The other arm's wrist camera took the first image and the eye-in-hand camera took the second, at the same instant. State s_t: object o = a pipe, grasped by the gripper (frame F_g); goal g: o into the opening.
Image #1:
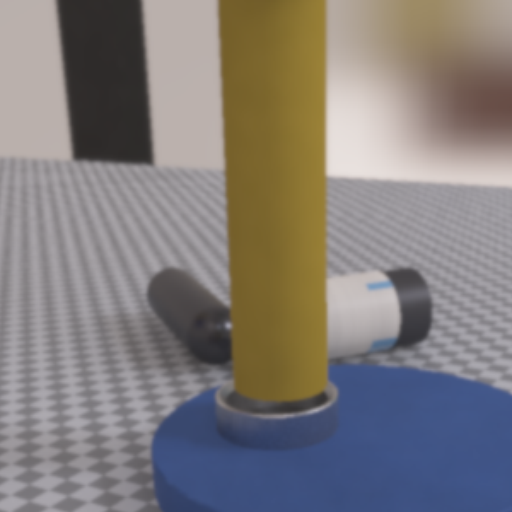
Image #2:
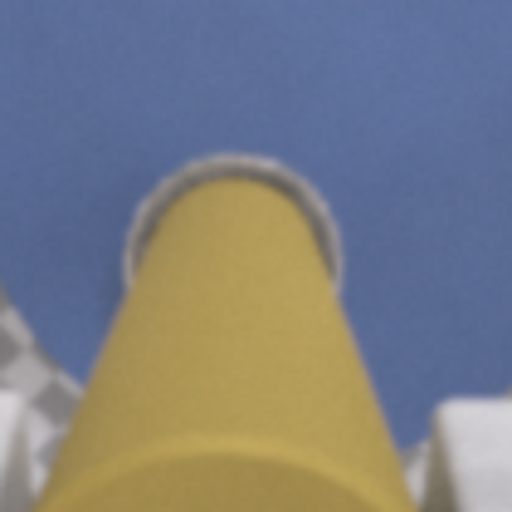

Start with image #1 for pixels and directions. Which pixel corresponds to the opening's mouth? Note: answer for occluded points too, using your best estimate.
(276, 392)
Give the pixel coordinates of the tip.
(280, 383)
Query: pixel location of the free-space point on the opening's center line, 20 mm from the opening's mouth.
(275, 330)
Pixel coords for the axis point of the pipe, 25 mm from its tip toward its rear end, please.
(278, 305)
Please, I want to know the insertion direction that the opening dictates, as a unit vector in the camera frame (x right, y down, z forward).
[0.03, 0.92, 0.39]
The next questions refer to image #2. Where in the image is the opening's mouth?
(233, 267)
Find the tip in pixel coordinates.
(232, 263)
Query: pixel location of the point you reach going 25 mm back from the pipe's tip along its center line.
(232, 293)
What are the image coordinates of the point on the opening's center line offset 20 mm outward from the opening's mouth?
(231, 291)
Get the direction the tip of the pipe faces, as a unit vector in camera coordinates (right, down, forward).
[0.00, -0.05, 1.00]
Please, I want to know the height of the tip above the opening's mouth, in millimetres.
3
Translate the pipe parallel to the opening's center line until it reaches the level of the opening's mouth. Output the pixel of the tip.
(233, 260)
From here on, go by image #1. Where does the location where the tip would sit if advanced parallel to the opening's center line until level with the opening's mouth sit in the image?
(280, 391)
